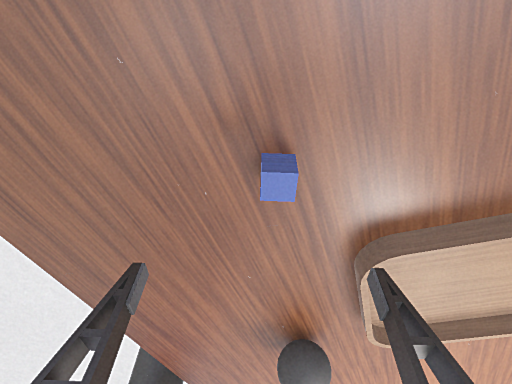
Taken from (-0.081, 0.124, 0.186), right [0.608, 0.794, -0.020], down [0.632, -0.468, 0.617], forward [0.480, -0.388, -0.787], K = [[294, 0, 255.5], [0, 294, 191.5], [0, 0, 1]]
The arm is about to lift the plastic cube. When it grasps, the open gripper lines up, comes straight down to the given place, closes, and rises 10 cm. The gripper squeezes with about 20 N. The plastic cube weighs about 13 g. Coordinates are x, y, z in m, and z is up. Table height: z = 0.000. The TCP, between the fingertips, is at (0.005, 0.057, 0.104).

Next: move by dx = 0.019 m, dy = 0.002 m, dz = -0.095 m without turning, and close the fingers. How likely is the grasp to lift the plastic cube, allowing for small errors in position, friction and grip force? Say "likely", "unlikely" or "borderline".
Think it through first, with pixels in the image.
Open fingertips: (210, 174) and (346, 177)
Their height above the table: 0.009 m
Way in: clear.
The fingers overlap it by 0.015 m from their tips.
Width at the pads: 0.024 m
Once gripped, the pads press on it head-on.
Weight: about 13 g
Center of mass: (277, 177), 0.001 m horizontally from the middle of where it's gripped
The pads can hold that.
Answer: likely

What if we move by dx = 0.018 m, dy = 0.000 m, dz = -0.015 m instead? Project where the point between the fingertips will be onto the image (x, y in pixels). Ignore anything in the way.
(279, 265)

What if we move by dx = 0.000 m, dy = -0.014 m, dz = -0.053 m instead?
(240, 207)

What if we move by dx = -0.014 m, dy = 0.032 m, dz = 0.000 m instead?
(302, 221)

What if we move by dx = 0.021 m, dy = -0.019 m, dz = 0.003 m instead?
(252, 310)
